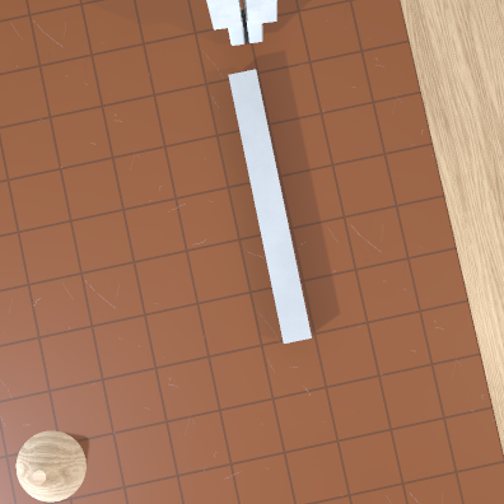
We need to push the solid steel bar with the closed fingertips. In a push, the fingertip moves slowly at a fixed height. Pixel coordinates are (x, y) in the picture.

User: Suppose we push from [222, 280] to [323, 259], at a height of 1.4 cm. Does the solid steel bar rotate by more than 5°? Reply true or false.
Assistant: true
